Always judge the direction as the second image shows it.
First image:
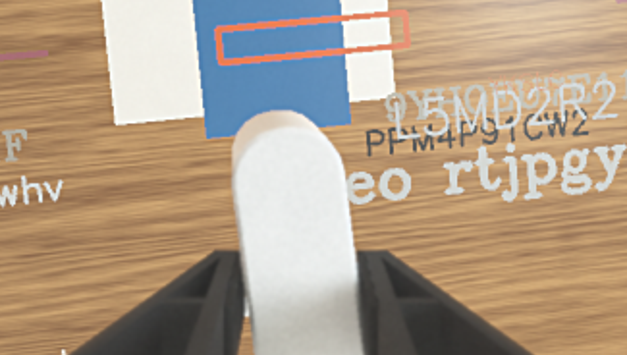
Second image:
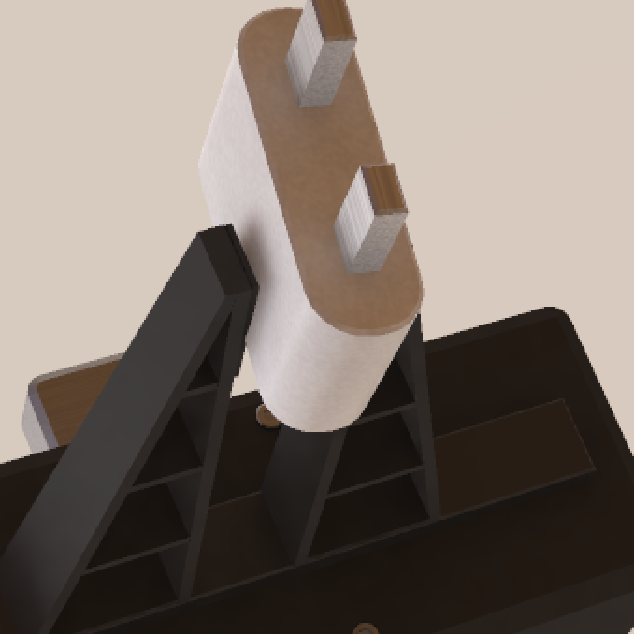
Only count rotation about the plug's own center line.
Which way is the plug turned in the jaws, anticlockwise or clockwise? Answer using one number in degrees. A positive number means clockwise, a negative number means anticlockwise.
+7

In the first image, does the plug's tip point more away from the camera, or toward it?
Away
